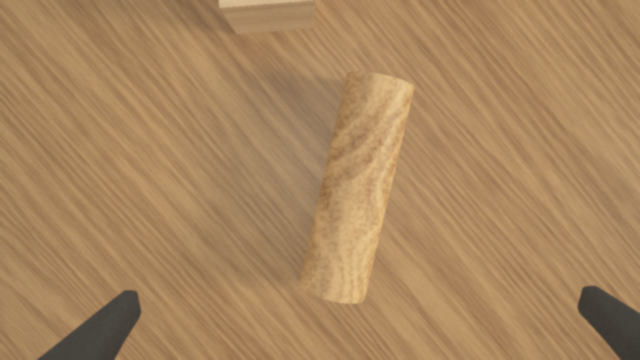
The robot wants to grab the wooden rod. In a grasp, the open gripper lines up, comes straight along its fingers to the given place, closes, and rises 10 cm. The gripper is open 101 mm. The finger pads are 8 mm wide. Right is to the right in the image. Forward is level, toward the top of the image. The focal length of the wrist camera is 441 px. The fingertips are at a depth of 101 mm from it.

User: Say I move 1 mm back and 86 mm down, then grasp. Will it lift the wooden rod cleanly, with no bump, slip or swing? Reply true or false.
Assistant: true

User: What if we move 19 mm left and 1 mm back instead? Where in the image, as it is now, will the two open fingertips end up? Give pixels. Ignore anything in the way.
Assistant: (57, 307) and (498, 303)

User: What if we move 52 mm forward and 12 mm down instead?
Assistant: (154, 80) and (557, 78)

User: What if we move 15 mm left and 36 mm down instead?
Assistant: (136, 263) and (460, 260)

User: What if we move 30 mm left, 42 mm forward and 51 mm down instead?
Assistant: (109, 129) and (406, 127)
